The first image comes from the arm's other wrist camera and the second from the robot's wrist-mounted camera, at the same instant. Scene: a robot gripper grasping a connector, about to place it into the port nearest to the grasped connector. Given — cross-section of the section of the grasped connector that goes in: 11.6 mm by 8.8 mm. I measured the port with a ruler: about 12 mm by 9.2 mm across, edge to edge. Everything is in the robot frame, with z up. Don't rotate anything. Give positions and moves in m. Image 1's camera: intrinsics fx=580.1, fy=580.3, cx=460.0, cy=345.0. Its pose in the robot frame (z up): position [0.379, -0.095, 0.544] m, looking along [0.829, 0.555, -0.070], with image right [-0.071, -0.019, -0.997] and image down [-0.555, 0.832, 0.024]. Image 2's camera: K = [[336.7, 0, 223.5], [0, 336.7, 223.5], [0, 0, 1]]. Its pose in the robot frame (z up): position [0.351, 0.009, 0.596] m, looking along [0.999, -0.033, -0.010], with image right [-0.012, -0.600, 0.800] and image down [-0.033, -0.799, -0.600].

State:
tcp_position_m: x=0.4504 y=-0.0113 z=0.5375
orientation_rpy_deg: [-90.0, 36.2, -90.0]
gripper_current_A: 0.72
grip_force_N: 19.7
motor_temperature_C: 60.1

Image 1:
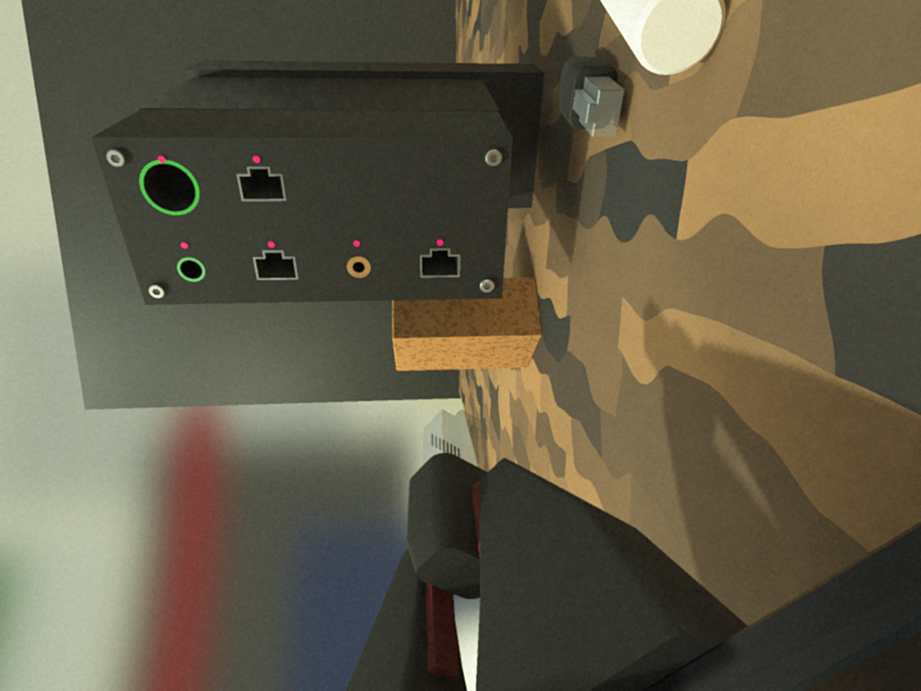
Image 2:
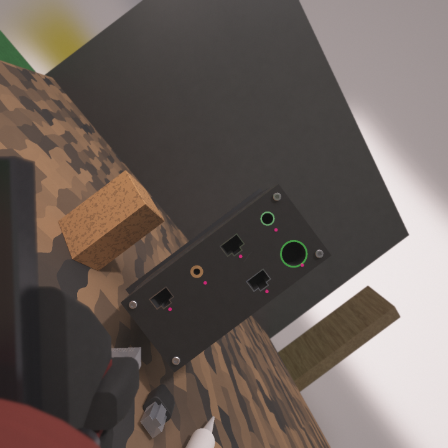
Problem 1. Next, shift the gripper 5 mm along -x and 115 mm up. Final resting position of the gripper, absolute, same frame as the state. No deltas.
x=0.4454 y=-0.0113 z=0.6525
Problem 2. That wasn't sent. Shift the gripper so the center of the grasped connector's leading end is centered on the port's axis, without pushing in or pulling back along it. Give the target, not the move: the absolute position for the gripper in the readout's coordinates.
x=0.4504 y=-0.0103 z=0.5372
